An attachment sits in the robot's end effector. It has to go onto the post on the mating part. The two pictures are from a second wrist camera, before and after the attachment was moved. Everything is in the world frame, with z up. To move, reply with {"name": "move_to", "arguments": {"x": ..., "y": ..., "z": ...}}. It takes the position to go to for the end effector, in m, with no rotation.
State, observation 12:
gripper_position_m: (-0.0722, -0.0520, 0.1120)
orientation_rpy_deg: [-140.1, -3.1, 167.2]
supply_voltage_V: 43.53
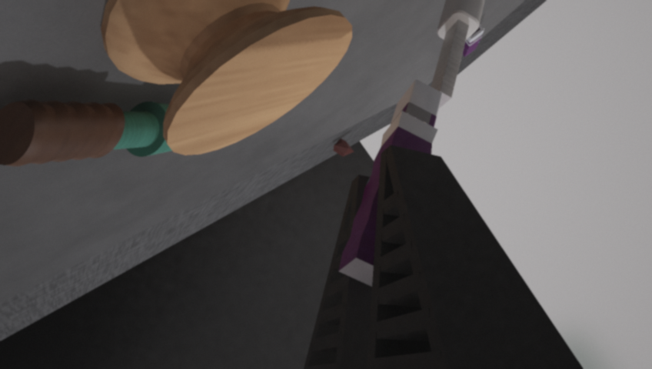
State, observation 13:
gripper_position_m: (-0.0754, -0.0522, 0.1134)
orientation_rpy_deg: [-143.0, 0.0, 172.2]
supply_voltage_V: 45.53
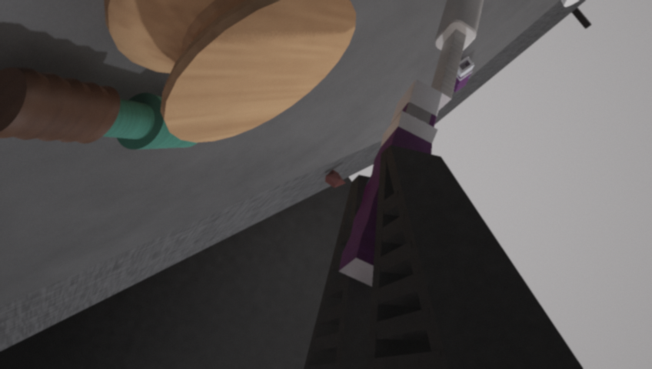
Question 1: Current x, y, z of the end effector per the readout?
(-0.0754, -0.0522, 0.1134)

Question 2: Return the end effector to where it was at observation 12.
{"name": "move_to", "arguments": {"x": -0.0722, "y": -0.0520, "z": 0.1120}}
